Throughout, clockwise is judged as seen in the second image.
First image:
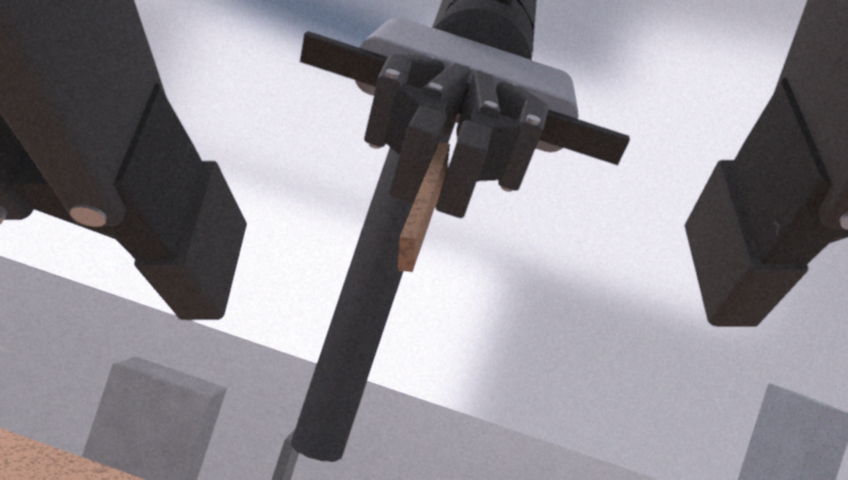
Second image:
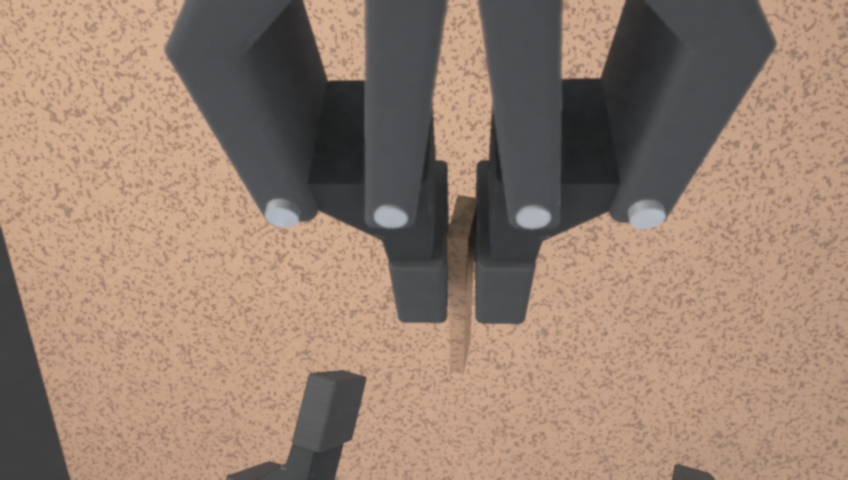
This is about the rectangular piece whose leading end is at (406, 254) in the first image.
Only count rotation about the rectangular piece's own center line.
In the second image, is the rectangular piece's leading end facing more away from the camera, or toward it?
away

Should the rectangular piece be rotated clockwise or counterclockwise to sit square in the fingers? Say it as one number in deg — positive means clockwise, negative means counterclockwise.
-11
